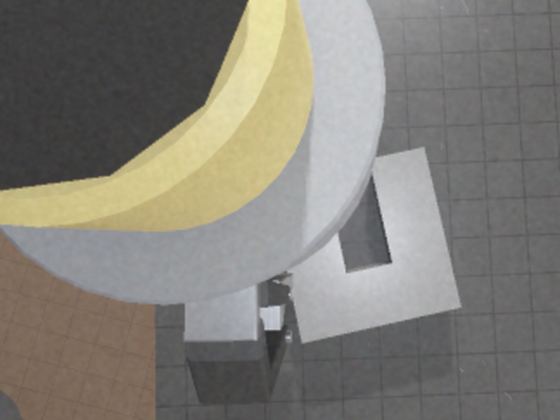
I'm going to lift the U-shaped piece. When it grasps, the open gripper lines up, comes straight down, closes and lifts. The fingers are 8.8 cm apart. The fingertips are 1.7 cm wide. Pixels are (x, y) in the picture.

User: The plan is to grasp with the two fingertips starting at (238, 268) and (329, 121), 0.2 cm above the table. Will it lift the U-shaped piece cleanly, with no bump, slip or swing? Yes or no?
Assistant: No
